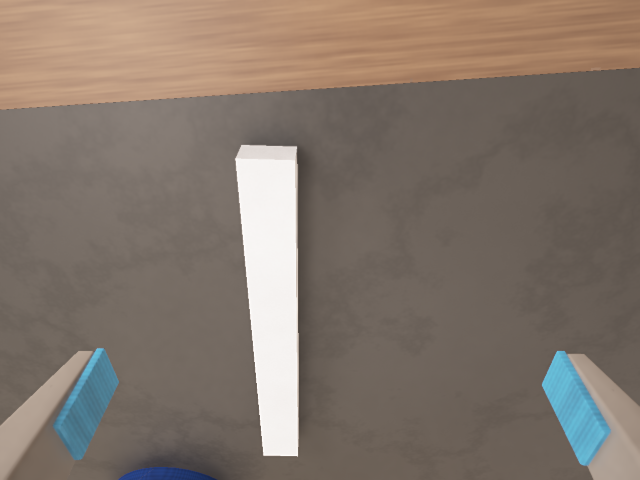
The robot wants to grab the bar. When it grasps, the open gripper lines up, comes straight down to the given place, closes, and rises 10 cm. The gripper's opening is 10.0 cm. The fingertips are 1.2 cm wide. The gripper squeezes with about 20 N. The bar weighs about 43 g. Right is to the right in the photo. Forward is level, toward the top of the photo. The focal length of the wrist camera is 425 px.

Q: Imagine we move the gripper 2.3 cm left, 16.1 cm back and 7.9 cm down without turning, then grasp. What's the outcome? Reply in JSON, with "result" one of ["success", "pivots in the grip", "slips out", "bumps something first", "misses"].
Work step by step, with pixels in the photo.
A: Open fingertips: [203, 433] and [370, 435]
Their height above the table: 0.5 cm
Way in: clear.
The fingers overlap it by 0.7 cm from their tips.
Width at the pads: 2.0 cm
Once gripped, the pads press on it head-on.
Weight: about 43 g
Center of mass: [276, 337], 8.5 cm horizontally from the middle of where it's gripped
The pads can hold that.
Answer: {"result": "success"}

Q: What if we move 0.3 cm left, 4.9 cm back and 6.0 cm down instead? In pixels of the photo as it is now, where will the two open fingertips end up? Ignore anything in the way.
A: [200, 324] and [443, 325]

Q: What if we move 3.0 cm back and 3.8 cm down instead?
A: [182, 333] and [473, 335]

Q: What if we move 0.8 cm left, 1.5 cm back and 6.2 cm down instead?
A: [172, 256] and [441, 256]

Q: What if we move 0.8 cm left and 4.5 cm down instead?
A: [147, 251] and [463, 251]
